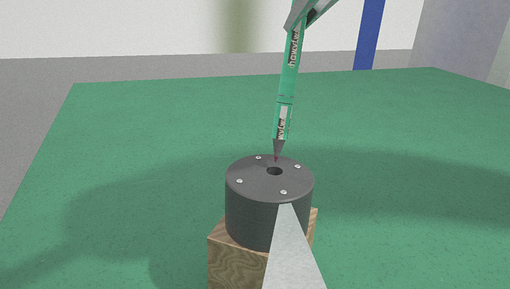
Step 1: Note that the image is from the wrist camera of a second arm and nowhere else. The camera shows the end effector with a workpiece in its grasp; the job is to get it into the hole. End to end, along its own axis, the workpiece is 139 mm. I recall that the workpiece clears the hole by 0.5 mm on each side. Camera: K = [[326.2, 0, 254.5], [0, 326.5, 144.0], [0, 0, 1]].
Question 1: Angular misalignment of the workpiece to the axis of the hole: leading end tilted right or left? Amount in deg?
4° left
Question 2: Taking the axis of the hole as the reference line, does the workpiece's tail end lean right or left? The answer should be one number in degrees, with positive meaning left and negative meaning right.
-4
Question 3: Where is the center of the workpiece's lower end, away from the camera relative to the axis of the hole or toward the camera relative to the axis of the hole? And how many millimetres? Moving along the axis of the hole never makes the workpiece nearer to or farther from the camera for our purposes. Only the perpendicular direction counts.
1.5 mm away
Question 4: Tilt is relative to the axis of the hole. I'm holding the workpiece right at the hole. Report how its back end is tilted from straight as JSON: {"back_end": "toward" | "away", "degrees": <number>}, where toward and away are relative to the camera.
{"back_end": "away", "degrees": 15}
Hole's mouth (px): [274, 170]
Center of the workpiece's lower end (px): [275, 161]
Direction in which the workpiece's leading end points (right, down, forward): [-0.14, 0.97, 0.19]
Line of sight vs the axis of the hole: 59°
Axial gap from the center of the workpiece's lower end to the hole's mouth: 6.6 mm
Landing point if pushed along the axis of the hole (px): [274, 169]
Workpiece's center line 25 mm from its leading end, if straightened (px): [278, 129]
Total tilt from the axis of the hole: 16°
